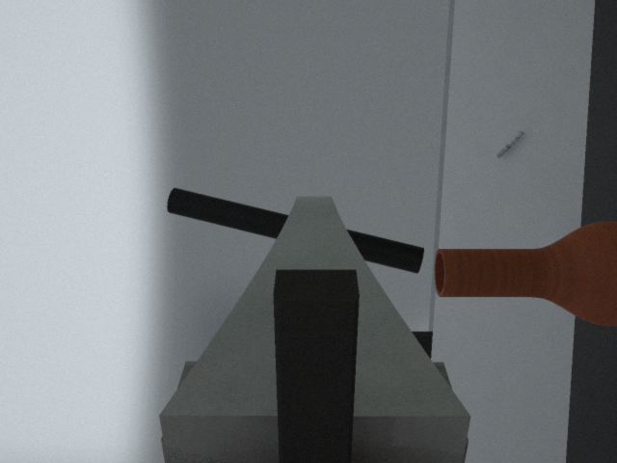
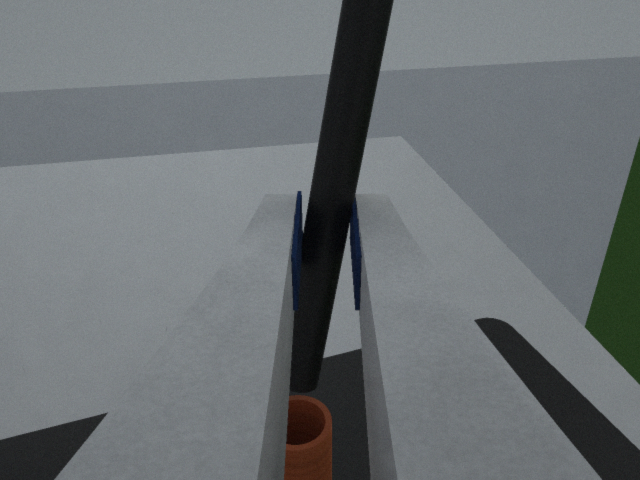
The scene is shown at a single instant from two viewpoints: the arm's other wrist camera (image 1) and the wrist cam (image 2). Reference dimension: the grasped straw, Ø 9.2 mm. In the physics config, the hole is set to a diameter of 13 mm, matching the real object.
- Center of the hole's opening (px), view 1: [439, 272]
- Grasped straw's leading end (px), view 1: [420, 260]
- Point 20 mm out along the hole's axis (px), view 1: [379, 272]
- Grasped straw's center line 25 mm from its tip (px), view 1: [349, 243]
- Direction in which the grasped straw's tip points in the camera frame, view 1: [0.97, 0.24, -0.07]
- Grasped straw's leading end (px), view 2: [298, 380]
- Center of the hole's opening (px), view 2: [296, 421]
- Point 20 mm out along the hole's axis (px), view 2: [293, 353]
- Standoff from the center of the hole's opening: 5.0 mm
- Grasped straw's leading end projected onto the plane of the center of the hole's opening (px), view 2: [299, 396]
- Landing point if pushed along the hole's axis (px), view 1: [435, 260]
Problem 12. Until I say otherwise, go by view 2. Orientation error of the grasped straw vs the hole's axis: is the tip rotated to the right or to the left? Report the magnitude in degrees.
11° left
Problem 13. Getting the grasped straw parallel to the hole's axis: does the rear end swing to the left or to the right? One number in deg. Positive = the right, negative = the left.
-11
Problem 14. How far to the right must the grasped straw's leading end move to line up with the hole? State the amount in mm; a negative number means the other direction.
-0.8
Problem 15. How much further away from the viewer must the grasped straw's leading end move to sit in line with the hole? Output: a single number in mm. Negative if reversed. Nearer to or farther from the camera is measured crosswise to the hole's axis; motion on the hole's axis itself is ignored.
-7.5
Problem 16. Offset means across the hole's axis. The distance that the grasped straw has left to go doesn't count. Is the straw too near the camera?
No
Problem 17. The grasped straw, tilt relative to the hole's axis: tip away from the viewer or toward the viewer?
Toward
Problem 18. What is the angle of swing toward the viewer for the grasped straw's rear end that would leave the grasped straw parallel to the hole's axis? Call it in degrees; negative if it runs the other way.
+9
